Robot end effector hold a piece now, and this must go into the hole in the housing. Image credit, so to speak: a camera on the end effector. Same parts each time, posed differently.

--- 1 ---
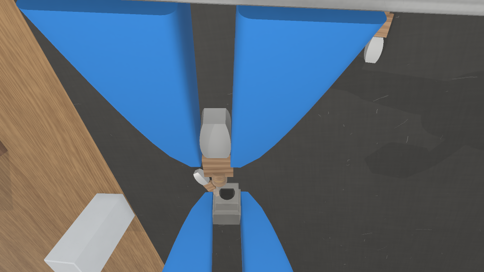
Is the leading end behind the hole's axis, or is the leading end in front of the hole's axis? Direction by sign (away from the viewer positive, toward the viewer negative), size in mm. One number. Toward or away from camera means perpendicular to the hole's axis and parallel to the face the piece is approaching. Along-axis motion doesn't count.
1

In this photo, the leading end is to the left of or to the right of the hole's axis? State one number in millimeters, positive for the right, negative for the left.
-3

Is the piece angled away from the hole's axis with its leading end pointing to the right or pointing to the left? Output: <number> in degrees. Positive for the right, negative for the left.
2

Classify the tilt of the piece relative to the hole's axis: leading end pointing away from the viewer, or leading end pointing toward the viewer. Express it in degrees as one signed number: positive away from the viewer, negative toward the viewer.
0

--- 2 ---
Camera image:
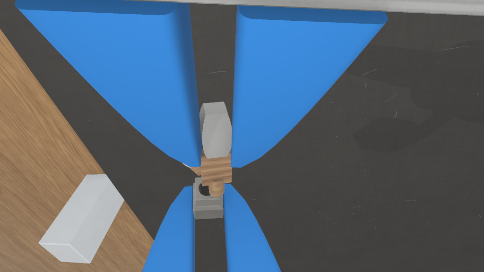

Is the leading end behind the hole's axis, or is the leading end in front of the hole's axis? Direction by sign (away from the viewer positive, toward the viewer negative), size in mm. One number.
-2

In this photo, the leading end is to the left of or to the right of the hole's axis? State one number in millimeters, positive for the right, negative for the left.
4

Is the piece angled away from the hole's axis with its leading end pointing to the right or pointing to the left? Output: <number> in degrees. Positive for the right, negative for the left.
-2

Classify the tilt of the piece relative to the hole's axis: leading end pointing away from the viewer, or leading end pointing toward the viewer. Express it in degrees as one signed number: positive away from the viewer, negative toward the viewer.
-18

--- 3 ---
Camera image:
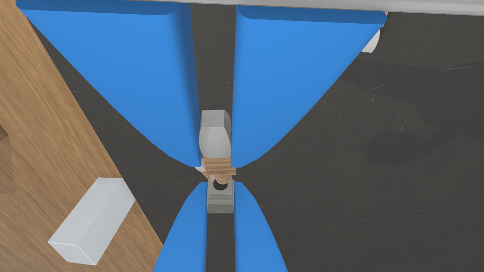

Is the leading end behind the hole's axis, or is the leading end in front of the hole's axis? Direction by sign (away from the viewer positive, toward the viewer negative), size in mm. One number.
-3

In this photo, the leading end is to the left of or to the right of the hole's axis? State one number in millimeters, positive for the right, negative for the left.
1

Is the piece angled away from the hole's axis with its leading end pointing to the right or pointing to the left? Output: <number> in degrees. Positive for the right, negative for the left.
5

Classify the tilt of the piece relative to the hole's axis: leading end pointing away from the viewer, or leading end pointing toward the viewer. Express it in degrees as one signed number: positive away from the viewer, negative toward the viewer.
0

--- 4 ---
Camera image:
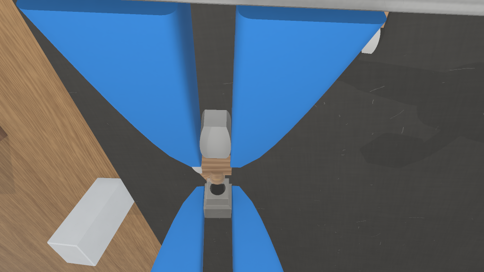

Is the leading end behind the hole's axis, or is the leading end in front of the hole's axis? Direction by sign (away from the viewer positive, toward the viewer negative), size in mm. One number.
0

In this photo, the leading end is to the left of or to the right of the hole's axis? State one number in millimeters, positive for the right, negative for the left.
0

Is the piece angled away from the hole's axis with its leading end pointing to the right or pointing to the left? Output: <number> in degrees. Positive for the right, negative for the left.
0

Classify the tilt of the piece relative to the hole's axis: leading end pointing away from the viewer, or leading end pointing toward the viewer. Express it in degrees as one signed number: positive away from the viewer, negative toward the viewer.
0

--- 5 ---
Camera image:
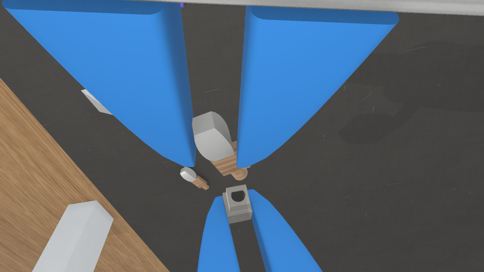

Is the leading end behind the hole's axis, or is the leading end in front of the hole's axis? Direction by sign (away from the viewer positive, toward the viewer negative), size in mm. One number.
0

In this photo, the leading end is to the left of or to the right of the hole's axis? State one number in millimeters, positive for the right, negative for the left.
0

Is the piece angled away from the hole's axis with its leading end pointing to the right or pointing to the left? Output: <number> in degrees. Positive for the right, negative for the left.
19

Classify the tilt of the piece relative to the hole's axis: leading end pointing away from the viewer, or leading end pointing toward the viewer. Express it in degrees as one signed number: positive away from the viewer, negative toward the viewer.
6

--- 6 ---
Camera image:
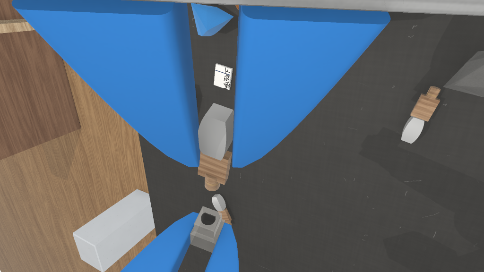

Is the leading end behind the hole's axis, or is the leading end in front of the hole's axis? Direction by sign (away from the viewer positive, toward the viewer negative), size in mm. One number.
3

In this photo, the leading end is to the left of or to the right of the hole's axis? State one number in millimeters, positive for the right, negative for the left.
1

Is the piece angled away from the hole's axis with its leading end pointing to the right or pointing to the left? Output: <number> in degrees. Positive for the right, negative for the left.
-1

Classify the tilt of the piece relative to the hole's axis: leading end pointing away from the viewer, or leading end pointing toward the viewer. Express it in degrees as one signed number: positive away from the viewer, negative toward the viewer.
0

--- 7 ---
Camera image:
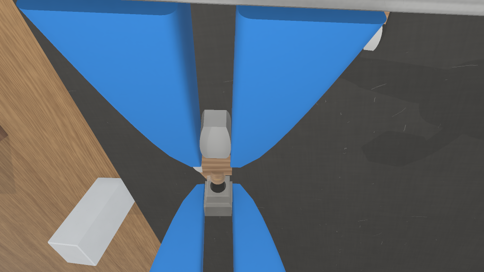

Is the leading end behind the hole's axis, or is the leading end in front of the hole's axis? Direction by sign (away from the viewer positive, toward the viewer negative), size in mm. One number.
0

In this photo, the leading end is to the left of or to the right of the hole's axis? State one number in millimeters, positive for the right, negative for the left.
0

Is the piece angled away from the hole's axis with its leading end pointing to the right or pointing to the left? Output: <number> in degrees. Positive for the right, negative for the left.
0

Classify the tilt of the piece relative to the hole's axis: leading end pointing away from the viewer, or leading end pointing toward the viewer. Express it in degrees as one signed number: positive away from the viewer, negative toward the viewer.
0

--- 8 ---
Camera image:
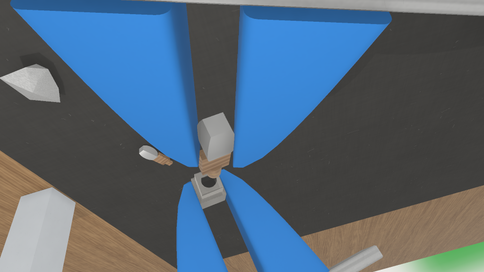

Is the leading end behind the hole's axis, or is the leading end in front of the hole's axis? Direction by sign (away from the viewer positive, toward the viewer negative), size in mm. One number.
1

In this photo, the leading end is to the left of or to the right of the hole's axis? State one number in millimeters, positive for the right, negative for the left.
2

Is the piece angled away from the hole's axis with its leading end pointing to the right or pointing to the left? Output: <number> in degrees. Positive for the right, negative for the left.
0

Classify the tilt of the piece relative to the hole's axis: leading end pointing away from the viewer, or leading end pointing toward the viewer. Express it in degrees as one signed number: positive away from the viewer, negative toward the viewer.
0
